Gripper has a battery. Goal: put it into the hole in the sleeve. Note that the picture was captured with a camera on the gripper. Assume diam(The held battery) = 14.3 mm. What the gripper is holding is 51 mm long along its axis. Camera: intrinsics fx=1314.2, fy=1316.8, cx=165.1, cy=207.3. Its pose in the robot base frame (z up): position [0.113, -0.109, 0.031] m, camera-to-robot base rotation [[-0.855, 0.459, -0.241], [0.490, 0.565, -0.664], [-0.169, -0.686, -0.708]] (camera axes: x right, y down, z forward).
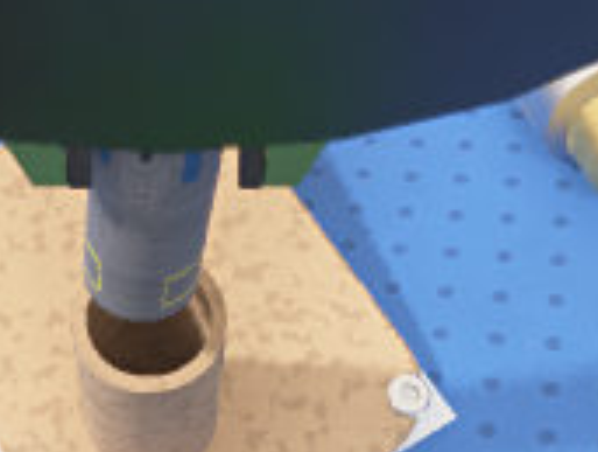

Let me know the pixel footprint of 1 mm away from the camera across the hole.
7.3

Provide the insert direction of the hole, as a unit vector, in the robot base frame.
[0.00, -0.33, -0.95]

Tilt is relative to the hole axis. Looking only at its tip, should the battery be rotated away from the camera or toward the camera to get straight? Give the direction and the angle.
Away from the camera, 8°

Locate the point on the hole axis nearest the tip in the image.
[147, 293]

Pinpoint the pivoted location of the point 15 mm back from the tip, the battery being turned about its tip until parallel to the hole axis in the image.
[138, 216]

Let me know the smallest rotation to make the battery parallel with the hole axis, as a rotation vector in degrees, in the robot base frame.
[-4, 8, -3]

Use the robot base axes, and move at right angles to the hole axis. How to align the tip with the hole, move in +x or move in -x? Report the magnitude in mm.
1 mm +x

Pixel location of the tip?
[140, 272]

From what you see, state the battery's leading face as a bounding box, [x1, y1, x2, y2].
[83, 225, 198, 322]

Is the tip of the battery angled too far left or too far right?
Too far left

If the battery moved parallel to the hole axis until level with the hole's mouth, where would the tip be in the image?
[141, 297]

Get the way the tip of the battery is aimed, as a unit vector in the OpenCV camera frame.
[-0.08, 0.58, 0.81]

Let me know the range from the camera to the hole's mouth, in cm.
16.7 cm

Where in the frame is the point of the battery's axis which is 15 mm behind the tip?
[149, 201]

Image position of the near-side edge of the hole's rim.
[150, 377]

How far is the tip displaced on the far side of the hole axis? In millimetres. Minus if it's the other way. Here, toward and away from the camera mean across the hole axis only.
3

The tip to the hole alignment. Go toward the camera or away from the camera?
Toward

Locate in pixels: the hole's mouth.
[148, 317]
